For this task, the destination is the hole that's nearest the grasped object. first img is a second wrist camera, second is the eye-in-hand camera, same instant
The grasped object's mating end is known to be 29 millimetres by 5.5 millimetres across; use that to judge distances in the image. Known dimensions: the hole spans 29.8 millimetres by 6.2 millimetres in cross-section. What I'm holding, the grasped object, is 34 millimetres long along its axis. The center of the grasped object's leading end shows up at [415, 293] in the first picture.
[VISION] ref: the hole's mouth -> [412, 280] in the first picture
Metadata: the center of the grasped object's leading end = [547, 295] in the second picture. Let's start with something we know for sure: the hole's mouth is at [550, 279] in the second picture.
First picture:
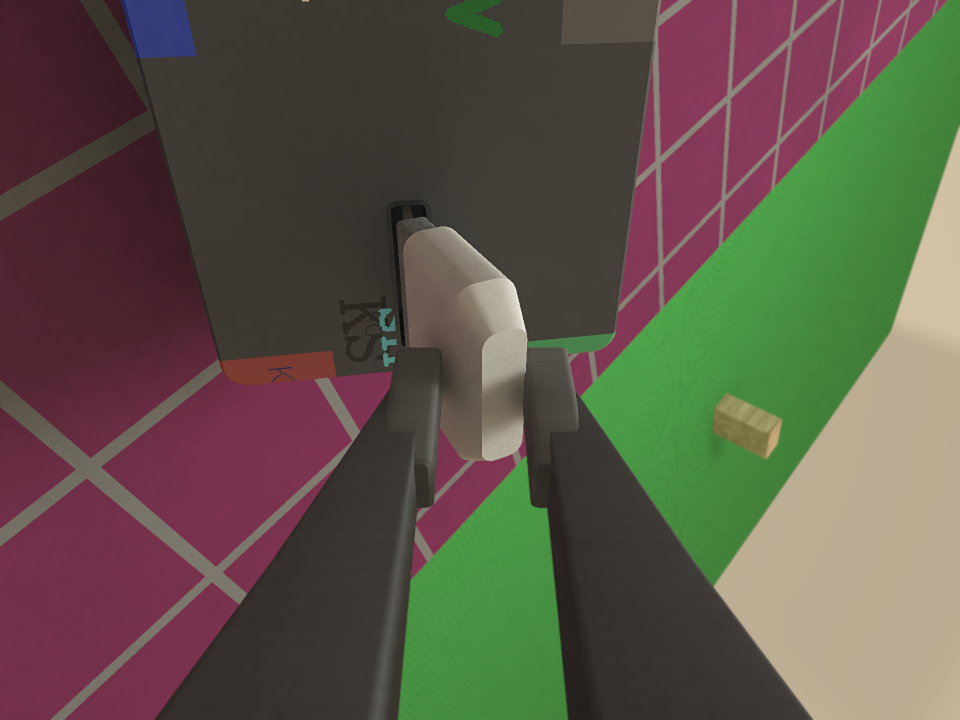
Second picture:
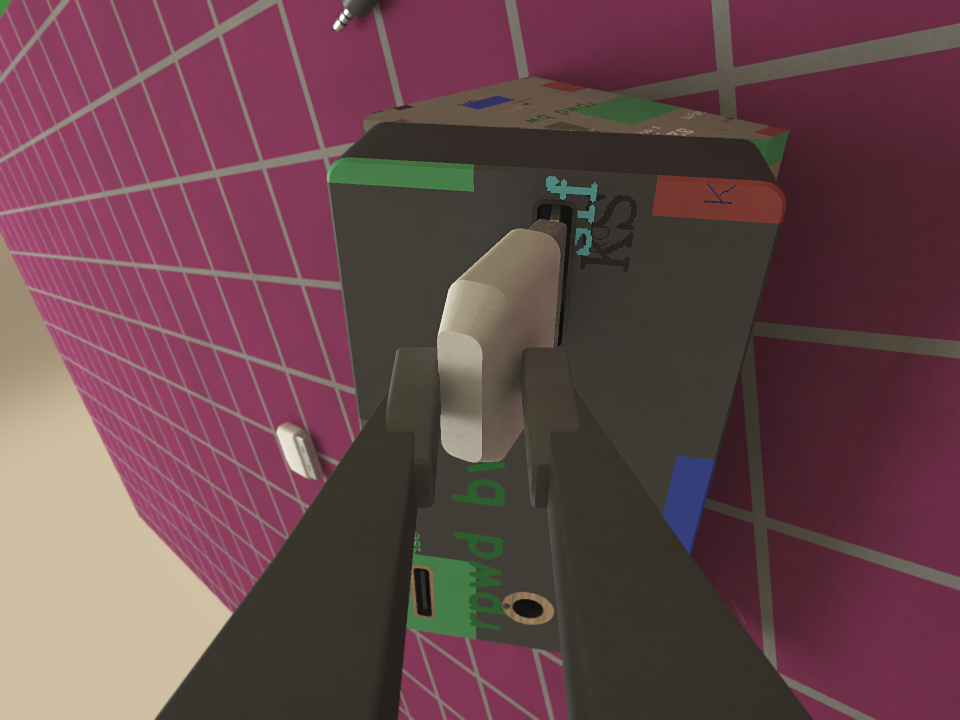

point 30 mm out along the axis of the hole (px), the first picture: [430, 372]
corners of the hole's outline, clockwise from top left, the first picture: [390, 206], [425, 204], [432, 344], [401, 347]
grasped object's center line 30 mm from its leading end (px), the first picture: [489, 382]
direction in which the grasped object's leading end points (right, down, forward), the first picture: [-0.44, -0.51, 0.74]
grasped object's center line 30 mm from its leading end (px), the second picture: [474, 383]
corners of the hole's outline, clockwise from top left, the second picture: [537, 203], [573, 205], [561, 347], [530, 344]
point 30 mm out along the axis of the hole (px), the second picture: [533, 371]
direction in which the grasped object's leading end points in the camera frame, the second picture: [0.44, -0.51, 0.74]
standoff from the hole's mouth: 5.6 mm
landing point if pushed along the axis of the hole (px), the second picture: [550, 281]
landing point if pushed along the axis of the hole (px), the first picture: [412, 279]
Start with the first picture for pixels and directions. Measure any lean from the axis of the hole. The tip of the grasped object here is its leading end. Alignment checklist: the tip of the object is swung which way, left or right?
left
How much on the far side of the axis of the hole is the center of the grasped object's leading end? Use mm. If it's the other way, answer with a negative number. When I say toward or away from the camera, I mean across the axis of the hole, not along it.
-0.2
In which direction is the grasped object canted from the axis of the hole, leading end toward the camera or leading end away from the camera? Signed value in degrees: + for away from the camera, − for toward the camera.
-2
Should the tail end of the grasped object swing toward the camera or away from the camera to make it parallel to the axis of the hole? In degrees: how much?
toward, 2°
